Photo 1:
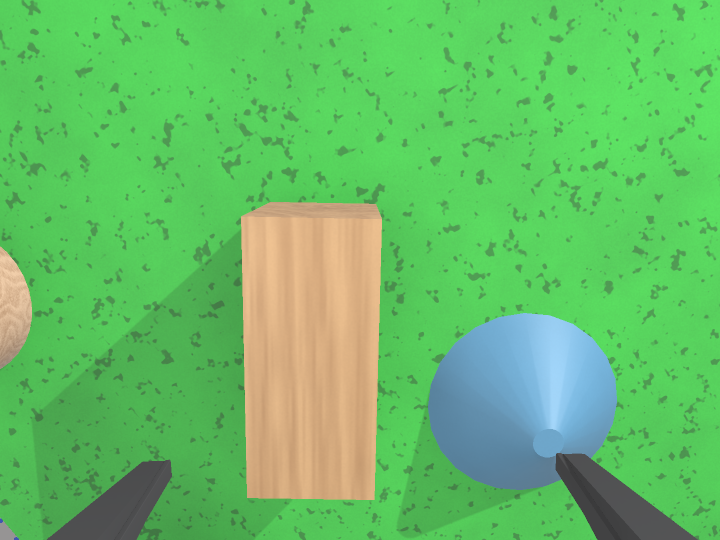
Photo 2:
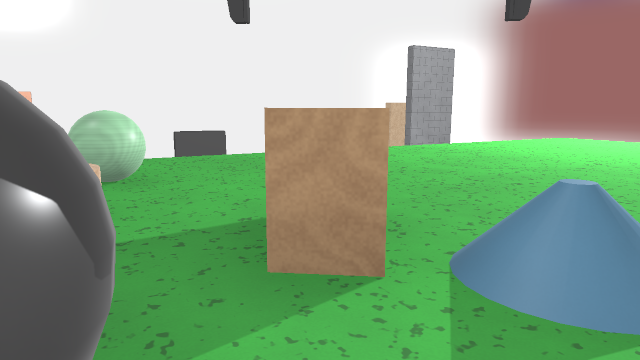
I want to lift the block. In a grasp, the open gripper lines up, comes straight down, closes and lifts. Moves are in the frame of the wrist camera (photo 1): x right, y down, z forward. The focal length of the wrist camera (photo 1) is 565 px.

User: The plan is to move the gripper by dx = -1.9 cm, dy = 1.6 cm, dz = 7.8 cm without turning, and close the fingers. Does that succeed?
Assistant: Yes

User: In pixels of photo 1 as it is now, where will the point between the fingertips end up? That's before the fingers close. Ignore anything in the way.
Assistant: [314, 437]

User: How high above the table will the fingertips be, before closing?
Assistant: 2.0 cm
